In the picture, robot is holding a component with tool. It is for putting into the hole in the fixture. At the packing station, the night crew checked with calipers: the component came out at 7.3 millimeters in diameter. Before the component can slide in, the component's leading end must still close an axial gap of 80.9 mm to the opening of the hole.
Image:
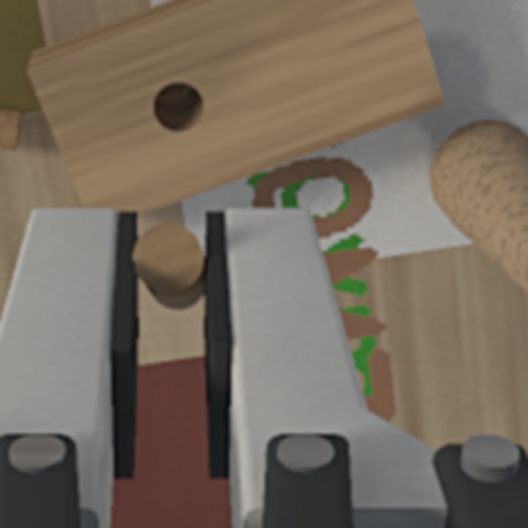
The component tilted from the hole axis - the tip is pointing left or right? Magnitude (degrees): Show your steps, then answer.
Tip at (177, 281)
20 mm back along its center line: (171, 266)
If it were straight, that would be at (182, 344)
The difference has a component of 10.6 px left
At about 9.03 px/mm, that's 10.6 / 9.03 = 1.2 mm
Its back end leans asin(1.2 / 20) = 3° that way, so its tip points right
=> 3° right
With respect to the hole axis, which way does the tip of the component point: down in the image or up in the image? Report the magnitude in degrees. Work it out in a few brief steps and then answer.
Tip at (177, 281)
20 mm back along its center line: (171, 266)
If it were straight, that would be at (182, 344)
The difference has a component of 71.9 px up in the image
At about 8.39 px/mm, that's 71.9 / 8.39 = 8.6 mm
Its back end leans asin(8.6 / 20) = 25° that way, so its tip points down in the image
=> 25° down
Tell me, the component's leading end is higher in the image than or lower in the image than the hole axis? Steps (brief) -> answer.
Tip at (177, 281), hole at (178, 107)
Gap along the axis ≈ 80.9 mm
Pushed straight in, it lands at (165, 117)
Its miss has a component of 10.2 px down in the image
Scale that way ≈ 5.6 px/mm
Offset = 10.2 / 5.6 = 1.8 mm
=> Lower
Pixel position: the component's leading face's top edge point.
(178, 251)
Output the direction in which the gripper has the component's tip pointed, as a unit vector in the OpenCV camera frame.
[0.04, 0.06, 1.00]
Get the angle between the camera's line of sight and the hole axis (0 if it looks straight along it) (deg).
14
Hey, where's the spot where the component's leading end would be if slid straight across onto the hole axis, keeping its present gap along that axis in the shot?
(196, 267)
